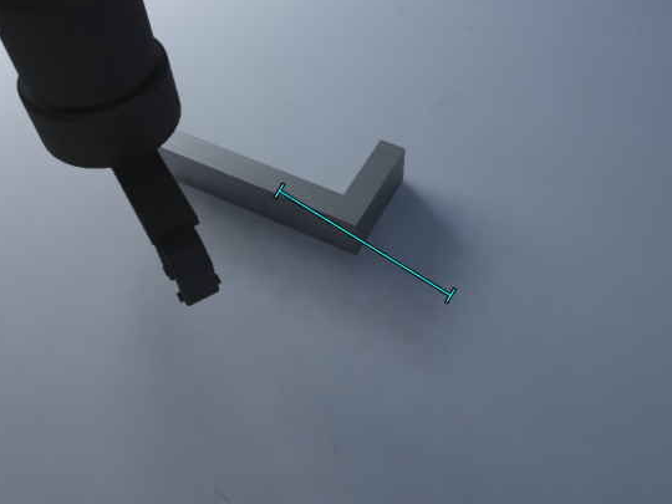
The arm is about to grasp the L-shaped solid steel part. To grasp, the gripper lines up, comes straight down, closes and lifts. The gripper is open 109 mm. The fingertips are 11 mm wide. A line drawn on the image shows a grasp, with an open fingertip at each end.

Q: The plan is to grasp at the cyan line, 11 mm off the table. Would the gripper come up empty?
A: Yes
